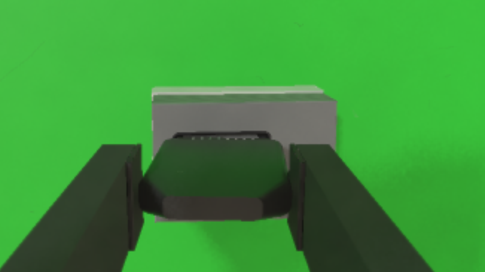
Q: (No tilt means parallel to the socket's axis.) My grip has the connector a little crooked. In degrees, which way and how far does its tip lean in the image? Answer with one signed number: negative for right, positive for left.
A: -8°
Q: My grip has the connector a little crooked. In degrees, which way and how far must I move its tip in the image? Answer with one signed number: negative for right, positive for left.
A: 8°
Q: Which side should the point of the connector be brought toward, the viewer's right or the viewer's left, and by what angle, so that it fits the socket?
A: The viewer's left, 8°
